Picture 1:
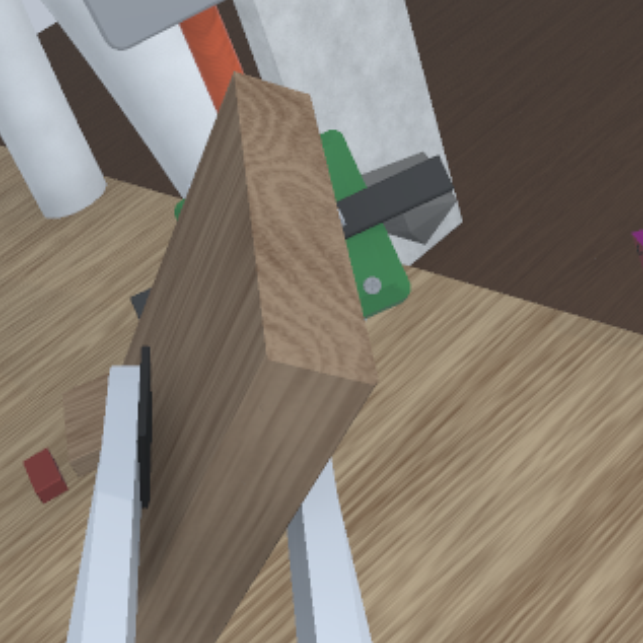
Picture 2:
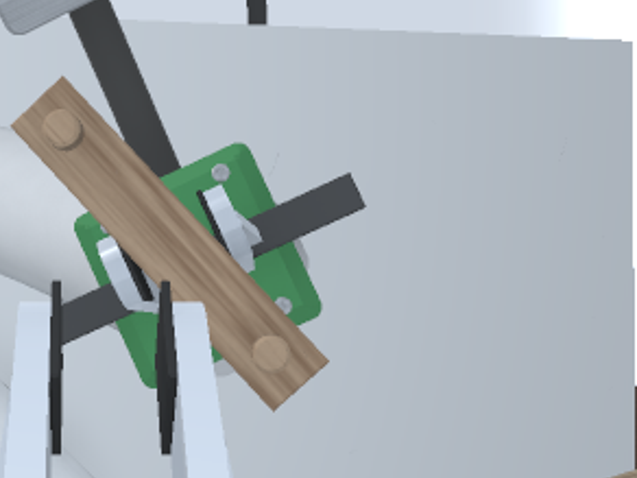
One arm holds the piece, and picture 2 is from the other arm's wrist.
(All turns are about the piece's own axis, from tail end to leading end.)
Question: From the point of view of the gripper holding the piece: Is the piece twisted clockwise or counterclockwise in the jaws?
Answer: clockwise
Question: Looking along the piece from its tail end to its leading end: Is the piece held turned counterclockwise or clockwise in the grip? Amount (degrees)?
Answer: 18° clockwise
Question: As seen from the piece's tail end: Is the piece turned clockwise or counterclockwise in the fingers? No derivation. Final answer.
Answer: clockwise
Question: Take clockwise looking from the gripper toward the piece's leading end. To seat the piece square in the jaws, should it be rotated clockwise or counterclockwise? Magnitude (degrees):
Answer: 18° counterclockwise
